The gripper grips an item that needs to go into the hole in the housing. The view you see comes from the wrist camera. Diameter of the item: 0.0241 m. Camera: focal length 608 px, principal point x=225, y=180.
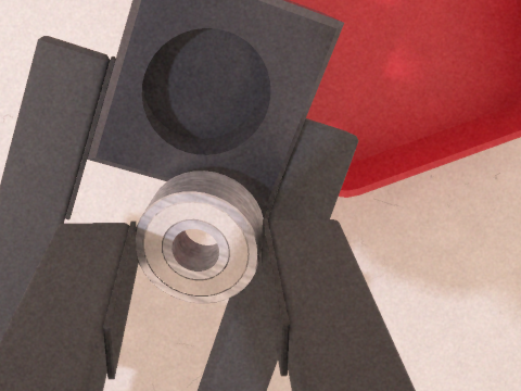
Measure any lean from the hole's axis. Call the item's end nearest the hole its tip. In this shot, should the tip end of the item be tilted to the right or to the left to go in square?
It should be tilted to the left.
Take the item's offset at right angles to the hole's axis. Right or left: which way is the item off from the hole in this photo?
It's off to the left.
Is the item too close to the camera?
No.
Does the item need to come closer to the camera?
Yes.
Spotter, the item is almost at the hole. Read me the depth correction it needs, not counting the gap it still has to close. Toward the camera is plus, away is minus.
+25.7 mm
